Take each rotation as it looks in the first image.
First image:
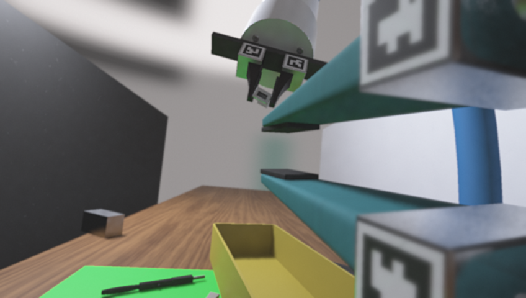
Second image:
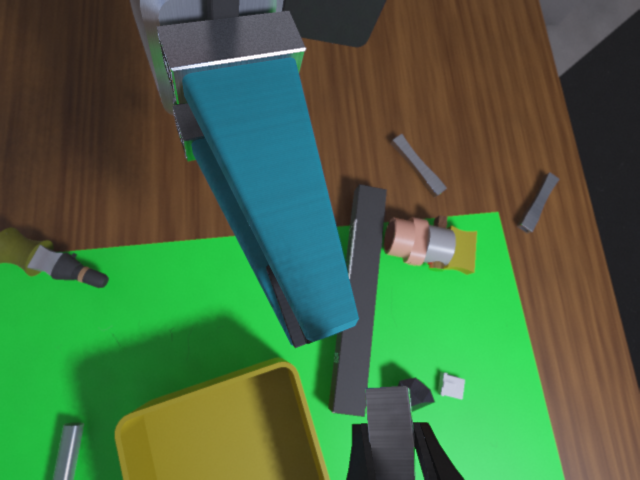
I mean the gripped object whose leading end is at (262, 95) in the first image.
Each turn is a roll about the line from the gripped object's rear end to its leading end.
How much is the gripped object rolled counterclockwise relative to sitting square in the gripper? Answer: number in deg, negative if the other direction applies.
-14
